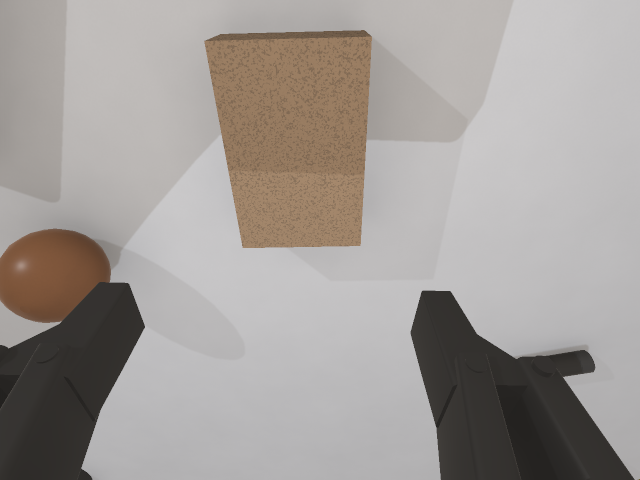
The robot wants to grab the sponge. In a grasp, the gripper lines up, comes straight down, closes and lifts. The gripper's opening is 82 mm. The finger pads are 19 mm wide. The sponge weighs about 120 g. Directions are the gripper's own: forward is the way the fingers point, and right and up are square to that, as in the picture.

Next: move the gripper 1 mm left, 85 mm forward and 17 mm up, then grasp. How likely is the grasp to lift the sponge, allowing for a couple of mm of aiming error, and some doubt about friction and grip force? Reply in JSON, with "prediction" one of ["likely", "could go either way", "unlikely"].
{"prediction": "likely"}

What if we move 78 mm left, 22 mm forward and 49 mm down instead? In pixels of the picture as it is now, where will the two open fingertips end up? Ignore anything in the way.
(3, 346) and (200, 351)

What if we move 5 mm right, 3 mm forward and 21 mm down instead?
(173, 344) and (415, 349)

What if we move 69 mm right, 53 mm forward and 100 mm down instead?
(340, 364) and (479, 367)

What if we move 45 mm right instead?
(291, 310) and (564, 317)

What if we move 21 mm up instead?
(116, 250) and (430, 258)

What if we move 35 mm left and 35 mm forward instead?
(82, 235) and (302, 241)

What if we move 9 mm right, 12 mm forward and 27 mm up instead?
(162, 206) and (454, 214)
